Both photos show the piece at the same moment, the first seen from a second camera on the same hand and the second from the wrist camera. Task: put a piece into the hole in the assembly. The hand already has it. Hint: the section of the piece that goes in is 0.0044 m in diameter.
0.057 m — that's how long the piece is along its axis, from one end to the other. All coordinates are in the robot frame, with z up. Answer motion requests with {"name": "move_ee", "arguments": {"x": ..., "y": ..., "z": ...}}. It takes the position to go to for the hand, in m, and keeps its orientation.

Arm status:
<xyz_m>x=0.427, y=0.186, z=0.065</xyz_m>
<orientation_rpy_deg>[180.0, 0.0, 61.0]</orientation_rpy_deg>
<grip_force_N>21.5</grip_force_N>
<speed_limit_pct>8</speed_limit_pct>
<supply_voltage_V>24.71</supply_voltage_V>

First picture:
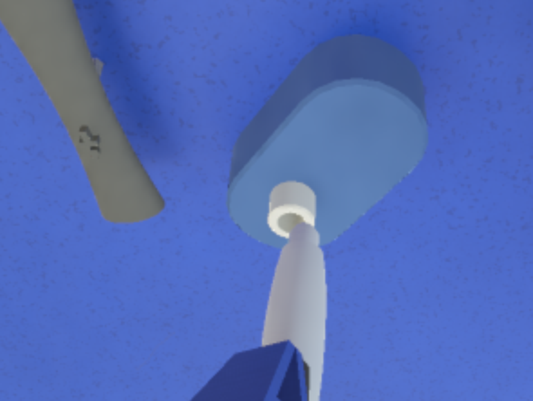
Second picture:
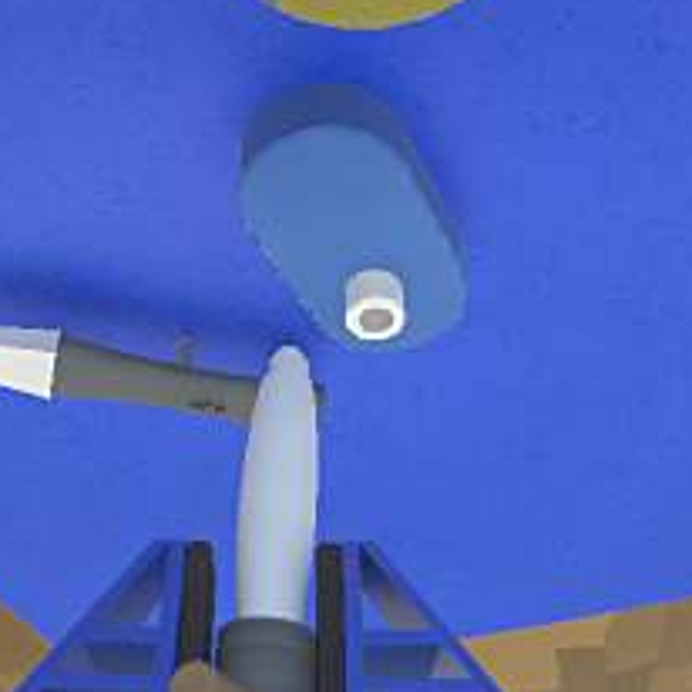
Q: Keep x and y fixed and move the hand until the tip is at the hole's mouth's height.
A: {"name": "move_ee", "arguments": {"x": 0.427, "y": 0.186, "z": 0.050}}

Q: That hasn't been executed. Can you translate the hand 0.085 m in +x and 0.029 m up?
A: {"name": "move_ee", "arguments": {"x": 0.512, "y": 0.186, "z": 0.094}}
